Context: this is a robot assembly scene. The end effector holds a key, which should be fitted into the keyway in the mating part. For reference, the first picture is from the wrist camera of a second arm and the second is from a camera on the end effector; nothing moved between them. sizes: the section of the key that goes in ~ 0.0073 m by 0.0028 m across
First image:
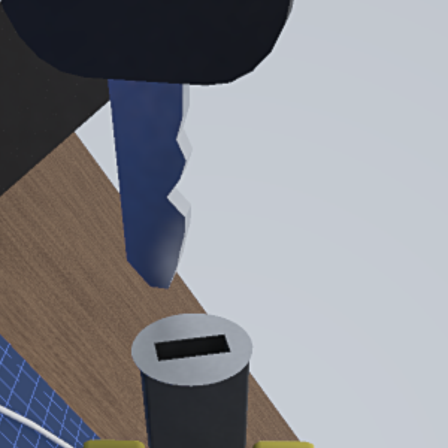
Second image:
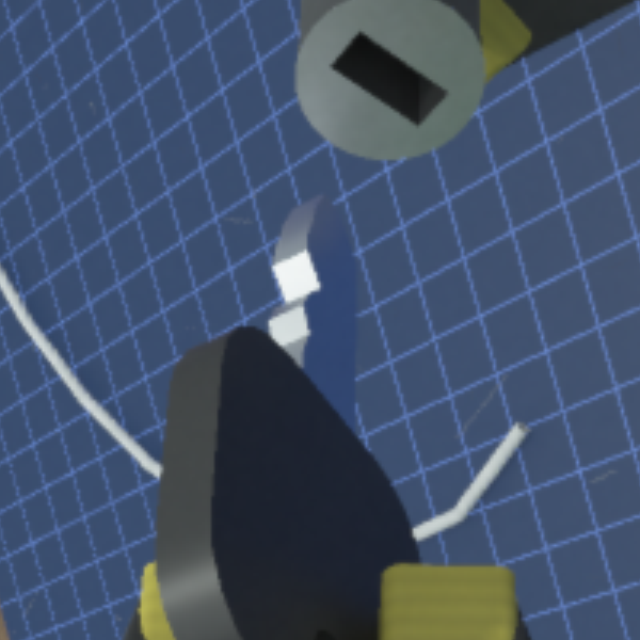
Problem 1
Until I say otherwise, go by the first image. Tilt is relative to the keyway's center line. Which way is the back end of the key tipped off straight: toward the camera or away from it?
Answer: The back end is tipped toward the camera.

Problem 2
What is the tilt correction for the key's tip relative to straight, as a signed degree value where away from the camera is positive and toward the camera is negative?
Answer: -2°

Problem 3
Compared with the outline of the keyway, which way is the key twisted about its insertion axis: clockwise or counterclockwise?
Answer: It's twisted clockwise.

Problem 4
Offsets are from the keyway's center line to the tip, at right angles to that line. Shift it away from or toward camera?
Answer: Toward

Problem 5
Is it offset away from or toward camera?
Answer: Away

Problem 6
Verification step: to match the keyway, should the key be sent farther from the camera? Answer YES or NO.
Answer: NO

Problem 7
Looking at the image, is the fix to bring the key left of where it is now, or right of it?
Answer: The fix is to bring it right.

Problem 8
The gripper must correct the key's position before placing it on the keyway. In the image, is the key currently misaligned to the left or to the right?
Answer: To the left

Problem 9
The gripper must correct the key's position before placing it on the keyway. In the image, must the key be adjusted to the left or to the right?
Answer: To the right
